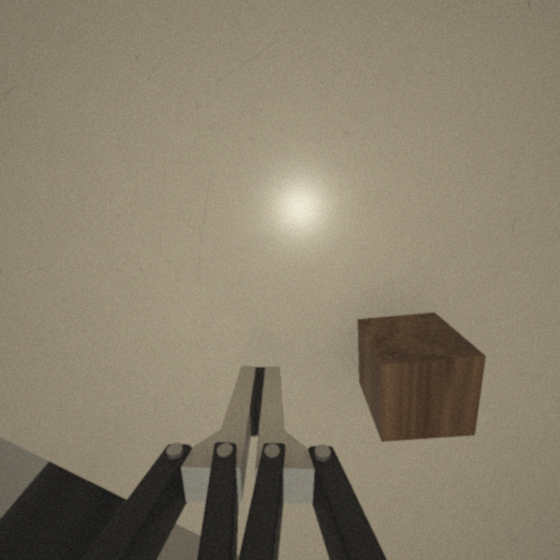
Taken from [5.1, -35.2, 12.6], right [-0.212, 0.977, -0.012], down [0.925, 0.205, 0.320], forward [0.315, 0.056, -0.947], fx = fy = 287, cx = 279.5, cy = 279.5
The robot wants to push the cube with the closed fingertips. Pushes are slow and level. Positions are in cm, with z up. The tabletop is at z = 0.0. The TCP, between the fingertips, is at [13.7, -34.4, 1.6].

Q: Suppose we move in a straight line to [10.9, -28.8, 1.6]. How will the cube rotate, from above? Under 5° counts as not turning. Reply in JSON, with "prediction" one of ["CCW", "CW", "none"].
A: {"prediction": "CW"}

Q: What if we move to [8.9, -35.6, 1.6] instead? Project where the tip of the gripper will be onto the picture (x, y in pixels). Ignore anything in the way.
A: [255, 277]
